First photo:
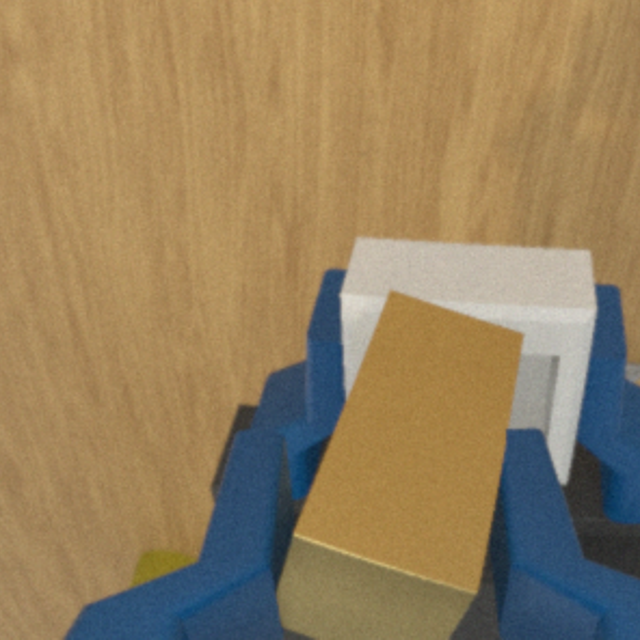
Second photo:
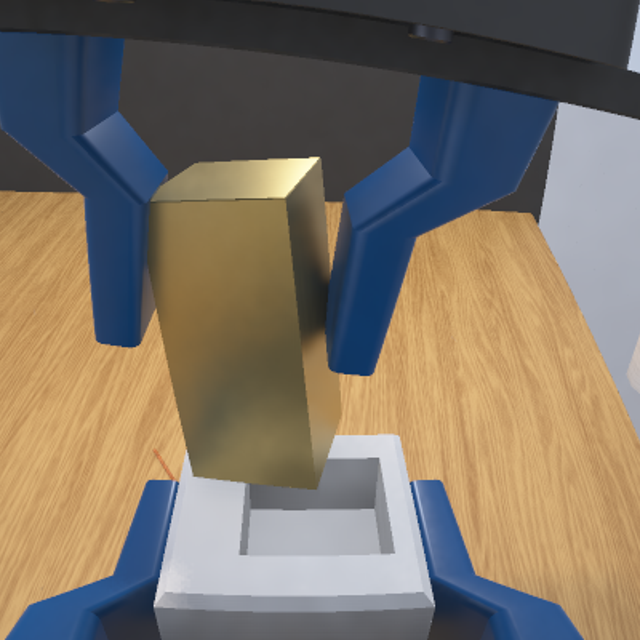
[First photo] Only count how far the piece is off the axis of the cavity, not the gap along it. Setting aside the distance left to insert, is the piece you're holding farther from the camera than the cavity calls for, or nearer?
Nearer
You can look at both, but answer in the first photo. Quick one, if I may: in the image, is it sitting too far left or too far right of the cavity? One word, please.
left
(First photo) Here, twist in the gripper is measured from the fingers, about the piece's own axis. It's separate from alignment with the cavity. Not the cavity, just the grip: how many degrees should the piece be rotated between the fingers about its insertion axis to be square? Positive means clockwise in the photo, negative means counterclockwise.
-14°
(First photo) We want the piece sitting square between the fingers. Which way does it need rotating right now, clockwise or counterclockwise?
It needs rotating counterclockwise, by 14°.
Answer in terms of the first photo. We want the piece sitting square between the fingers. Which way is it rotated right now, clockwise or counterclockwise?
Right now it's rotated clockwise, by 14°.
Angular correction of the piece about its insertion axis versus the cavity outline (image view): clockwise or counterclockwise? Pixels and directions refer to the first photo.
counterclockwise
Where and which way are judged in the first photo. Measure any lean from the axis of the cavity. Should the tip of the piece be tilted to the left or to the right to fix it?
The tip should be tilted to the left.
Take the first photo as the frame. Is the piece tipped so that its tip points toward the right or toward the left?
Its tip points toward the right.
